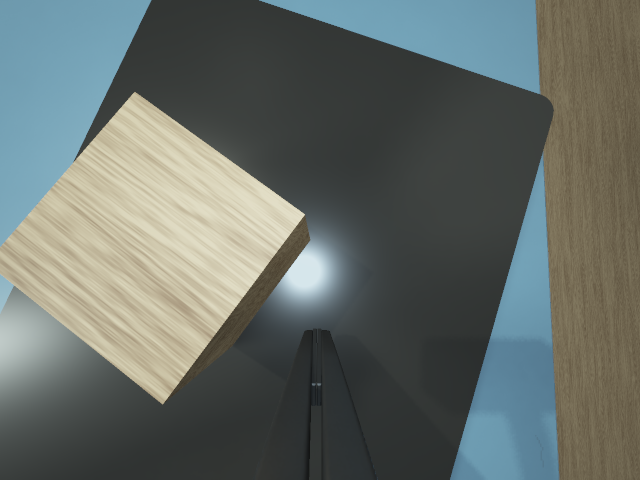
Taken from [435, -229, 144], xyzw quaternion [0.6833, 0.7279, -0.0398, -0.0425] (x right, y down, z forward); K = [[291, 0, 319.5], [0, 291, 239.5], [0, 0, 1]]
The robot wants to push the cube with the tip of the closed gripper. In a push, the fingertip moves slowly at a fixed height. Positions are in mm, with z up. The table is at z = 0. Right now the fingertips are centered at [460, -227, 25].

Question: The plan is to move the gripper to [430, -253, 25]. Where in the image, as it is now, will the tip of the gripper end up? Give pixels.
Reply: [259, 257]

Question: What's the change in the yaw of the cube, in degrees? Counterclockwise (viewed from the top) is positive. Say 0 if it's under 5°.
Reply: 13

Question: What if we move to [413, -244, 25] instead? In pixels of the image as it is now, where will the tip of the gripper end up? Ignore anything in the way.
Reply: [283, 218]

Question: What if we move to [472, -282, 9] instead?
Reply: [192, 348]

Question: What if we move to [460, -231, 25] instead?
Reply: [308, 337]

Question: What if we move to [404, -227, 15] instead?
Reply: [324, 206]

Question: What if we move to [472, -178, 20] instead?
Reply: [437, 372]

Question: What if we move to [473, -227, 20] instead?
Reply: [315, 367]
